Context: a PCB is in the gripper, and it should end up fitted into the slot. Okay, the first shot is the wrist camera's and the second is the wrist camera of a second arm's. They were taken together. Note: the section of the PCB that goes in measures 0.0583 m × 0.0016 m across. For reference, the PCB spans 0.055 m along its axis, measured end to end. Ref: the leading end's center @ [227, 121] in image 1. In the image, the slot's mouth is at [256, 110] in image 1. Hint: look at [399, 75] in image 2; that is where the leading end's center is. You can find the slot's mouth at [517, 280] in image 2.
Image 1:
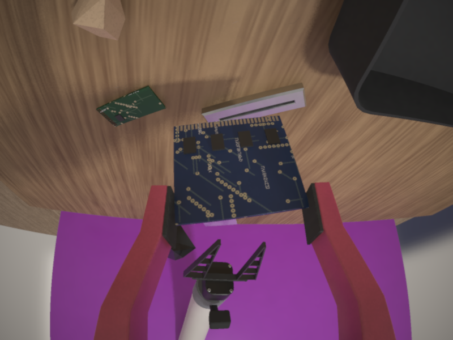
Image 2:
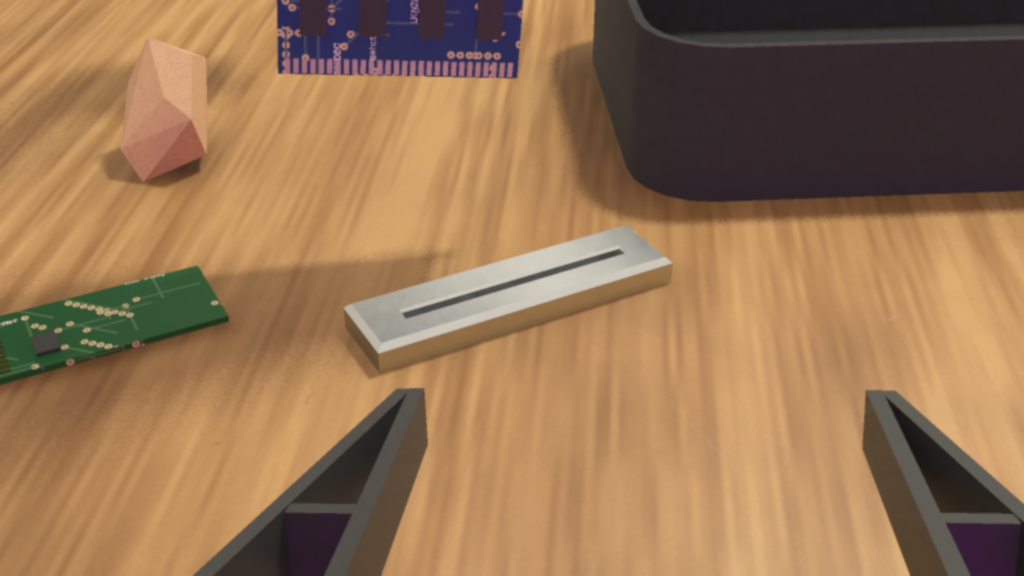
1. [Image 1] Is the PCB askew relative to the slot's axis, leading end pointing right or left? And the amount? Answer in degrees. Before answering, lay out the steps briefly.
Leading end at [227, 121]
50 mm back along its center line: [242, 205]
If it were straight, that would be at [232, 209]
The difference has a component of 11.1 px right
At about 2.3 px/mm, that's 11.1 / 2.3 = 4.8 mm
Its tail end leans asin(4.8 / 50) = 6° that way, so its leading end points left
So: left, 6 degrees
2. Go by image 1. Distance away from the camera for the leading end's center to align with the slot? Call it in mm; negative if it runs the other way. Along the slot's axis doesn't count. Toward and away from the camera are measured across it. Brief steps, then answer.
Image 1: leading end at [227, 121], slot at [256, 110]
Image 2: leading end at [399, 75], slot at [517, 280]
Let g be the gap along the axis, d the offset away from image 1's camera, and s the offset to the right in image 1
s ≈ -18.9 mm
In image 1 it looks 3.1 mm out along the axis: 0.75 g + 0.66 d + 0.04 s = 3.1
In image 2 it looks 49.9 mm out along the axis: 0.84 g - 0.52 d + 0.15 s = 49.9
Solving: g = 39.0 mm, d = -38.5 mm
So: 38.5
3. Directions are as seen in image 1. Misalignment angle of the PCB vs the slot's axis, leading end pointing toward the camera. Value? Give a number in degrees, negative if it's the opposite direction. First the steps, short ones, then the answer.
If it were straight, the PCB would be seen about 50° from end-on
It's seen about 47° from end-on
Its tail end leans 50 - 47 = 3° toward the camera, so its leading end points away from the camera
So: -3
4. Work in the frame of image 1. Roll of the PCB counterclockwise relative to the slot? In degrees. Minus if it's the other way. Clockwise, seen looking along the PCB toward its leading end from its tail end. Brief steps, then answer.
Across its leading end, its midline runs from [175, 127] to [277, 116]
Matched to the slot, that would run from [181, 137] to [277, 104]
So it's rolled about 19° clockwise
So: -19
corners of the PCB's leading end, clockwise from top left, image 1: [175, 126], [277, 115], [277, 117], [175, 128]
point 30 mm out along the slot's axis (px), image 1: [261, 143]
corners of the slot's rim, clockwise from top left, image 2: [401, 310], [619, 246], [625, 251], [407, 316]
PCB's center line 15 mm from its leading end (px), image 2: [401, 15]
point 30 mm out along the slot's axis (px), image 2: [518, 169]
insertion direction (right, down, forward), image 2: [0.00, 0.84, 0.55]
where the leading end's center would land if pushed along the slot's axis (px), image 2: [406, 213]
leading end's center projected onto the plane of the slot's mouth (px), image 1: [224, 75]
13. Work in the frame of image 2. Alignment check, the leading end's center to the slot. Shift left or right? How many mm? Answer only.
right, 27.3 mm
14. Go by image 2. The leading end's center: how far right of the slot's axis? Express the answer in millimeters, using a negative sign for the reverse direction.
-27.3
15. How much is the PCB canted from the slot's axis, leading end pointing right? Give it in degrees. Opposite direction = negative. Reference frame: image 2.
-5
